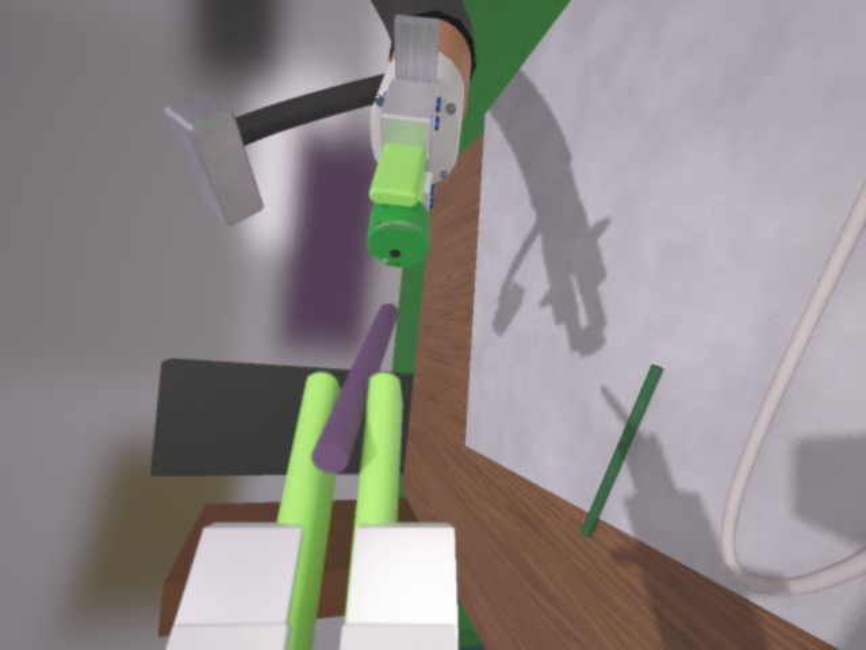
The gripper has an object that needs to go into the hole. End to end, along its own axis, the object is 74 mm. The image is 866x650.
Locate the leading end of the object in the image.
(390, 307)
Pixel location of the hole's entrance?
(395, 253)
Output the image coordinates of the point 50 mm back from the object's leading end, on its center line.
(358, 386)
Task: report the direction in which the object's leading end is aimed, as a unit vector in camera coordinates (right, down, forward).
[0.06, -0.41, 0.91]
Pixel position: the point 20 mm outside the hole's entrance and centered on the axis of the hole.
(392, 293)
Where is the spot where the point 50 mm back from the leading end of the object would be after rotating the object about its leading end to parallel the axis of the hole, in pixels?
(379, 450)
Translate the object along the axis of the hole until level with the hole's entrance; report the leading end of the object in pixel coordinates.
(395, 251)
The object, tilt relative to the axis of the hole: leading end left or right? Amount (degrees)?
Right, 7°
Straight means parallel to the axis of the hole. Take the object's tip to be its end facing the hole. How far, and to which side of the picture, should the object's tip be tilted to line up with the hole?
7° to the left
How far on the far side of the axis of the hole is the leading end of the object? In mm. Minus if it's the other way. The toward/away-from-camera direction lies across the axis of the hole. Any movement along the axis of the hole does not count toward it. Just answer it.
-1.1
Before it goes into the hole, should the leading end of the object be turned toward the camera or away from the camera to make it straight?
toward
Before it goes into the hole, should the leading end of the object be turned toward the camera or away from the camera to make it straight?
toward
